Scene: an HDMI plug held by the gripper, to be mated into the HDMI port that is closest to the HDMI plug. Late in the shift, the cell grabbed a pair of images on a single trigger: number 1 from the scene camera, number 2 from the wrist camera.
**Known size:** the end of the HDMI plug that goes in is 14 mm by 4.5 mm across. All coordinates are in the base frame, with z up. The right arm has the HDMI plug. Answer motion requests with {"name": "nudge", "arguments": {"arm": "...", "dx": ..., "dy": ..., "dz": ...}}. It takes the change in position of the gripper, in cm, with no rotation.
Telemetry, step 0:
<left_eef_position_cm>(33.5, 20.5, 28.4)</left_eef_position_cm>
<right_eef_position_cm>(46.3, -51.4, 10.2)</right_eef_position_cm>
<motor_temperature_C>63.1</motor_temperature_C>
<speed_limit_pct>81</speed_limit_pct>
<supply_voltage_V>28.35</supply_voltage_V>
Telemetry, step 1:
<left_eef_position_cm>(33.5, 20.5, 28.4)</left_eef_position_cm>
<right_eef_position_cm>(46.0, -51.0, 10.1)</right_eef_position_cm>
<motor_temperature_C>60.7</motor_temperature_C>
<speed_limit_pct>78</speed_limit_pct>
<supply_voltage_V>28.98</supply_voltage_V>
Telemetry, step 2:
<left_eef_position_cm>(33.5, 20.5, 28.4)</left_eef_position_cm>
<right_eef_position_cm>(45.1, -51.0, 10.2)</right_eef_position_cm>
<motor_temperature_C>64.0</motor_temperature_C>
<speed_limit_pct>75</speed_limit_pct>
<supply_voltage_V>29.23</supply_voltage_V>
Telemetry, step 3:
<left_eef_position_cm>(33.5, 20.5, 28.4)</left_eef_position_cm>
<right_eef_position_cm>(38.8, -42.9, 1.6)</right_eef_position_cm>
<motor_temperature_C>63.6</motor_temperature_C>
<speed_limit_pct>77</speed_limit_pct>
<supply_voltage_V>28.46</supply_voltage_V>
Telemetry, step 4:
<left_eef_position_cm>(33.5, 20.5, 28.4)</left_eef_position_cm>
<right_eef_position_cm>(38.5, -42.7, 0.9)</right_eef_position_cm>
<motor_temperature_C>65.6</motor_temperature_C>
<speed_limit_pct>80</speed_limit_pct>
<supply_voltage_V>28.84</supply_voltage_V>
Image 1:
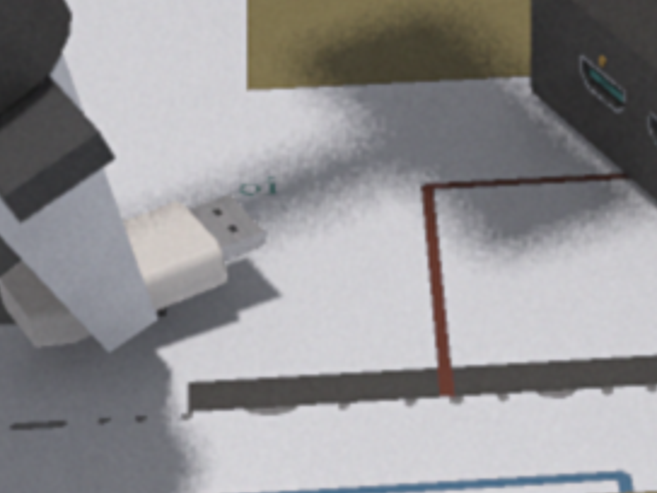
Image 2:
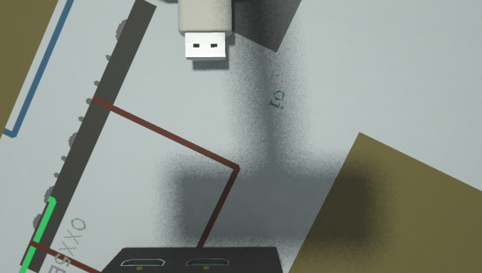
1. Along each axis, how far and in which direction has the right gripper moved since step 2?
(-6.6, 8.3, -9.3)

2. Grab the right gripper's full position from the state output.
(38.5, -42.7, 0.9)
